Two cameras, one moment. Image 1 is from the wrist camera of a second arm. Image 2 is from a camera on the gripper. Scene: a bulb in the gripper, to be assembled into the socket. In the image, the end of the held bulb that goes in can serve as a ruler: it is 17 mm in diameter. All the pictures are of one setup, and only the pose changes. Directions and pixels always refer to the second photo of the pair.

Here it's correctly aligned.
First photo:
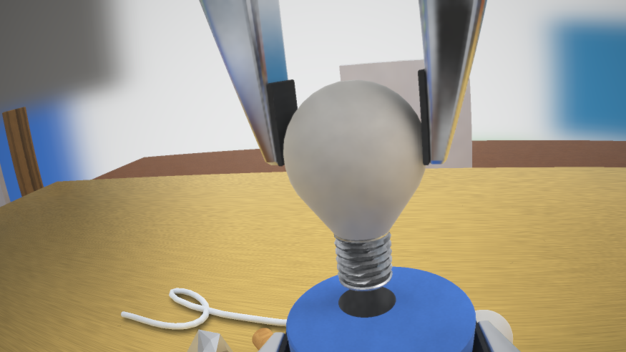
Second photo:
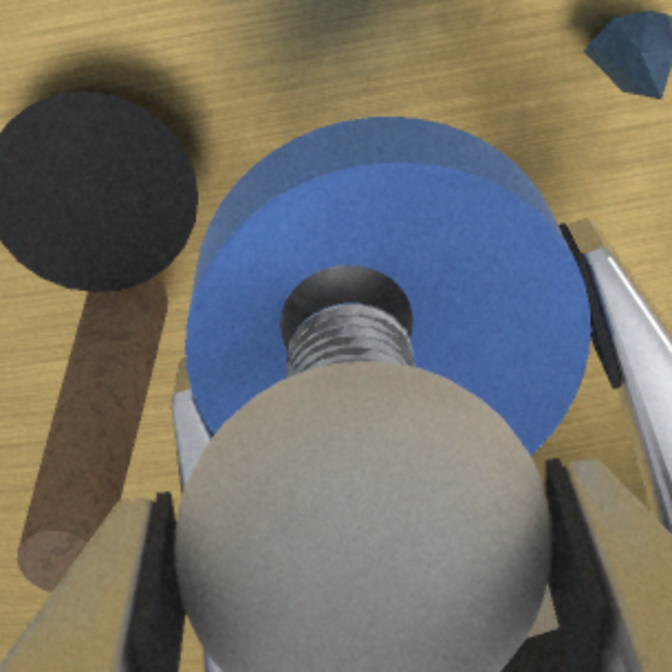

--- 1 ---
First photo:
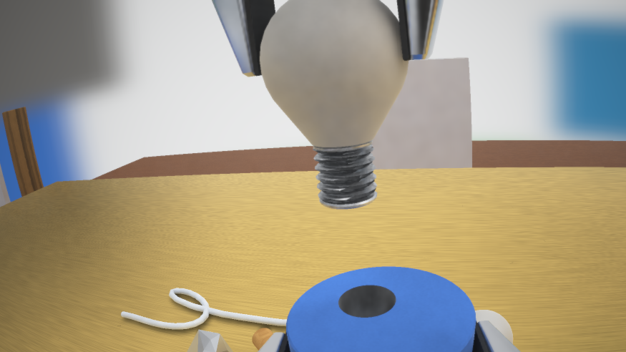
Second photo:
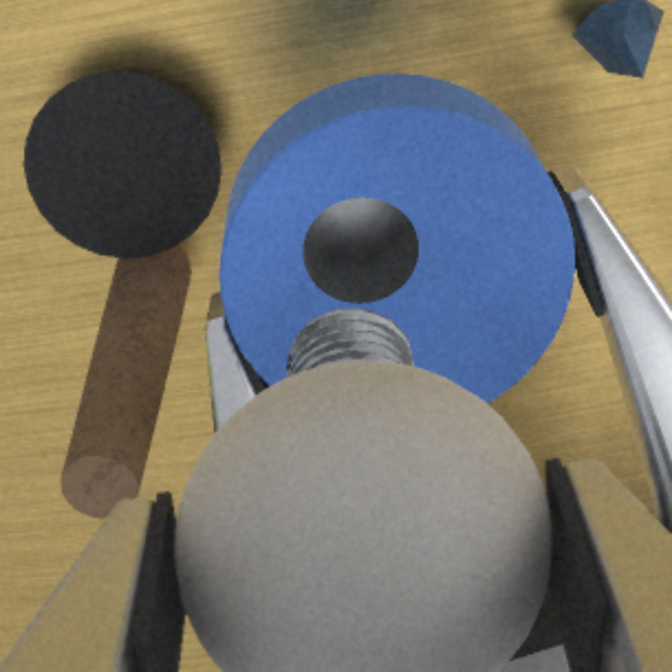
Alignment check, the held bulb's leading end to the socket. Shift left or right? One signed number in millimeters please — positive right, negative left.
3.2

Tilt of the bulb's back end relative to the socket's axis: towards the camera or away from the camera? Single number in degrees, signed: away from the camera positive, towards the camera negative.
0
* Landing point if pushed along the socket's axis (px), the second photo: (340, 255)
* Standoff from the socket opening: 34.2 mm
